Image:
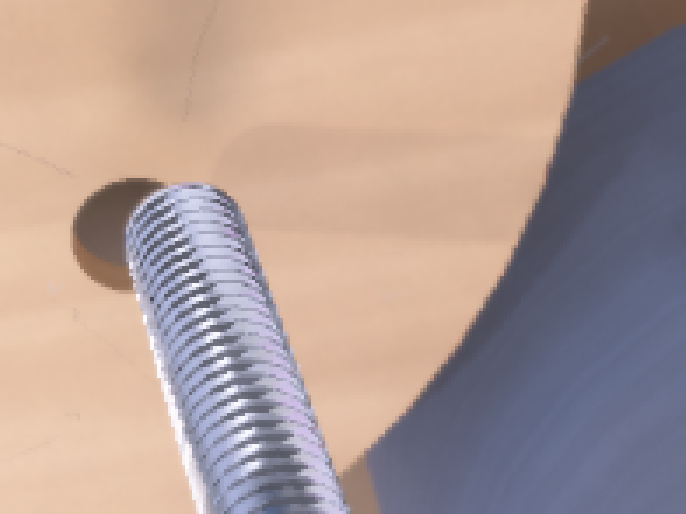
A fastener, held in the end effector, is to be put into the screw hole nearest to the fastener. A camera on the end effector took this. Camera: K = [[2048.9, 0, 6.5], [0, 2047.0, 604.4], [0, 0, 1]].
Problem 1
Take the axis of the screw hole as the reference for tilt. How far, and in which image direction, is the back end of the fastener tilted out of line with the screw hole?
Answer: 6° to the right
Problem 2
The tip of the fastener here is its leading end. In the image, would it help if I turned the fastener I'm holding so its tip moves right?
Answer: Yes
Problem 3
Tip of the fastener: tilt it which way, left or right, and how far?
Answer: 6° to the right
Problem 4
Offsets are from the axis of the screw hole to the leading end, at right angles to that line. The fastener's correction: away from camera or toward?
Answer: Away from the camera.
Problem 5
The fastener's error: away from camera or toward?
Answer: Toward the camera.
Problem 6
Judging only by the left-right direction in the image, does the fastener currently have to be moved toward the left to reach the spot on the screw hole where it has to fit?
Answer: Yes
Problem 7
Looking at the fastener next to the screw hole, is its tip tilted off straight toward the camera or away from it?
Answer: Its tip is tilted off toward the camera.
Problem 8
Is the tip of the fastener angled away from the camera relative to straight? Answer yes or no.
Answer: no
